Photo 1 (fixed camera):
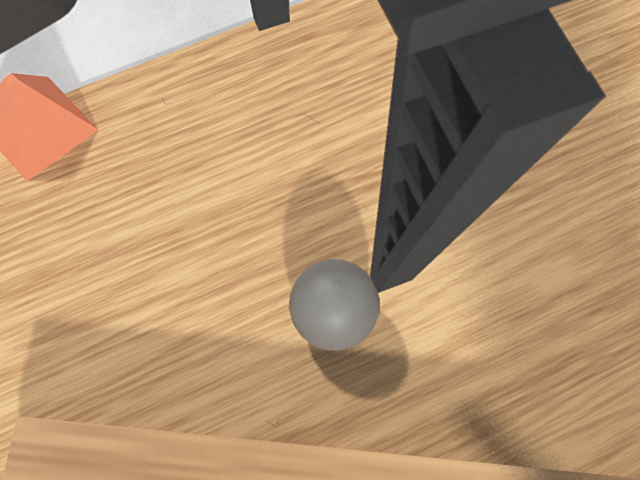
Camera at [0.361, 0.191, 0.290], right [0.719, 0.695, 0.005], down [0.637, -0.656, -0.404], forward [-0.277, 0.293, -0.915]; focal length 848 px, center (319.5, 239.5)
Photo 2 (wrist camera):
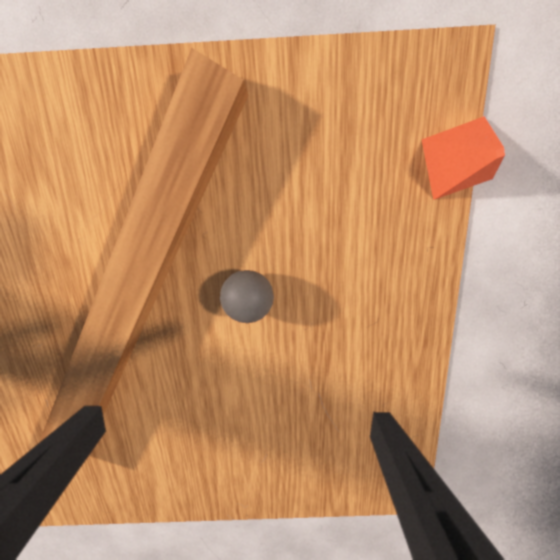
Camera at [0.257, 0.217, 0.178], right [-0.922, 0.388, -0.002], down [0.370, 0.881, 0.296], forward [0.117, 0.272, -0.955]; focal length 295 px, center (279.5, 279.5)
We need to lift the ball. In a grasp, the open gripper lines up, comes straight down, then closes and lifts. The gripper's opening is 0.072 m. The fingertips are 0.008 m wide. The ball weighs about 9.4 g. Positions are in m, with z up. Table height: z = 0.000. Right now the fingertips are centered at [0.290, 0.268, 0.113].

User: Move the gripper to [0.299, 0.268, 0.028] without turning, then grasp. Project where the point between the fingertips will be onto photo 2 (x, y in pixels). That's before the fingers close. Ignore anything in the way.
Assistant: [245, 309]

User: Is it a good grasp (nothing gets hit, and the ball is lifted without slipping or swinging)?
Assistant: No
